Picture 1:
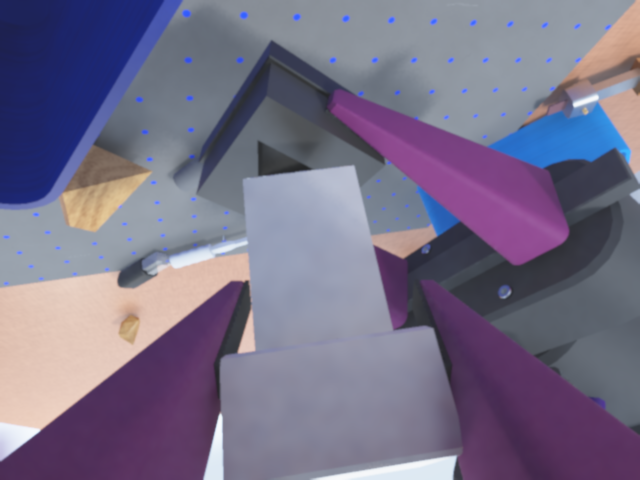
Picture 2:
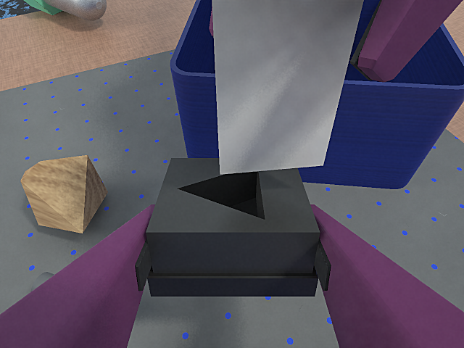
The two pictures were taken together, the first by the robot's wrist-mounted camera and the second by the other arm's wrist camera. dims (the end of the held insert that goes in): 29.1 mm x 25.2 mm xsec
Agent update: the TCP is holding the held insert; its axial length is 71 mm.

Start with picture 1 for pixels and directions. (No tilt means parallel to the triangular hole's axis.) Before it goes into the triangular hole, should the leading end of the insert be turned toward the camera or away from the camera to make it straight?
away

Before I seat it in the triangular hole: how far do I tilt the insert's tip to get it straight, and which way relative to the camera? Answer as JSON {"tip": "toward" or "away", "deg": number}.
{"tip": "away", "deg": 6}

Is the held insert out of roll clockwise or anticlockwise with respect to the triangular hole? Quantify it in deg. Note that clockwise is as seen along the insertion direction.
37° anticlockwise

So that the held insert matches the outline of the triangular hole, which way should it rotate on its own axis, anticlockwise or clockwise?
Clockwise

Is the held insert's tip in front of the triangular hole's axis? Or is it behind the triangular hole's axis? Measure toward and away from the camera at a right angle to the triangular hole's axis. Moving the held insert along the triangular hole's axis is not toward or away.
In front

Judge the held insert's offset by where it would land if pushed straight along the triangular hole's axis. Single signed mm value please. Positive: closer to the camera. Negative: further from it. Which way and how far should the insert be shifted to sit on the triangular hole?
-9.1

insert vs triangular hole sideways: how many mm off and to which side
4.0 mm, right

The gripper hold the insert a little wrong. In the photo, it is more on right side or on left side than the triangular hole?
Right side

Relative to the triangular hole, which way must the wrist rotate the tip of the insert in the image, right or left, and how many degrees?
Right, 9 degrees

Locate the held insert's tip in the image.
(300, 189)

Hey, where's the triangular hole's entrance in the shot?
(286, 180)

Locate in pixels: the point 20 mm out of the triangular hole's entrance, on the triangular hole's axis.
(283, 231)

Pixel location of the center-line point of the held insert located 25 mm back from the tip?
(312, 269)

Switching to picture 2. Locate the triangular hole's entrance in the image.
(232, 188)

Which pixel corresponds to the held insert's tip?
(266, 153)

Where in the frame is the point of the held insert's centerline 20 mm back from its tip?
(271, 91)

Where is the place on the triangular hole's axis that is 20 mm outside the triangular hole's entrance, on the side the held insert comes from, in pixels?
(232, 129)

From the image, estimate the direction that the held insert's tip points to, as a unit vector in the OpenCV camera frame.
[0.01, 0.74, 0.67]

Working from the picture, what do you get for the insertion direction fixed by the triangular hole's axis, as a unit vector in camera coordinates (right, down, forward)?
[0.00, 0.85, 0.52]

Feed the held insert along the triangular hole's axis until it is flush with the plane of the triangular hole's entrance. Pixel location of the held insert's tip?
(264, 186)

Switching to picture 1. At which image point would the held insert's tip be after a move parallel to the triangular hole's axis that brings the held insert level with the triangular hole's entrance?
(301, 159)
